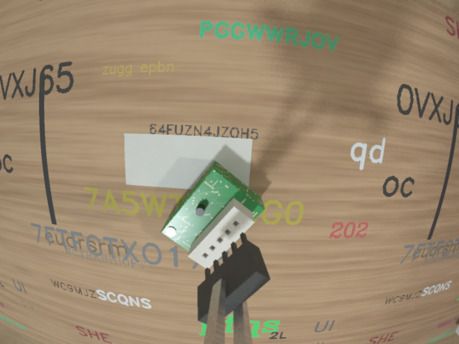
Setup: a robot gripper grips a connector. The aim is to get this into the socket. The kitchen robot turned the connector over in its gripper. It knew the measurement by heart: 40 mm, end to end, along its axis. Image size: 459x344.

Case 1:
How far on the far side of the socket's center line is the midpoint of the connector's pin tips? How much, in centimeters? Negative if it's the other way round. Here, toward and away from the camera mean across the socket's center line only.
-0.35

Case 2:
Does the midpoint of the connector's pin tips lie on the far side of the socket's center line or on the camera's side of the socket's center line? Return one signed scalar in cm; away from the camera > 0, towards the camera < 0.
-0.35

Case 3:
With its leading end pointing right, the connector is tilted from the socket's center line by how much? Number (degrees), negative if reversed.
-6

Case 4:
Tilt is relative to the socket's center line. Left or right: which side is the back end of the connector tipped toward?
Right
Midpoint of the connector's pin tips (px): (224, 252)
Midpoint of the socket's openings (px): (219, 240)
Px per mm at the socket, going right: 1.5
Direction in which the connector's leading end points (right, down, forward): [-0.11, -0.31, 0.94]
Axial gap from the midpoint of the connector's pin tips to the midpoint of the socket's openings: 2.00 cm
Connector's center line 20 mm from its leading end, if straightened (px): (223, 273)
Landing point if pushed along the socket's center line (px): (224, 236)
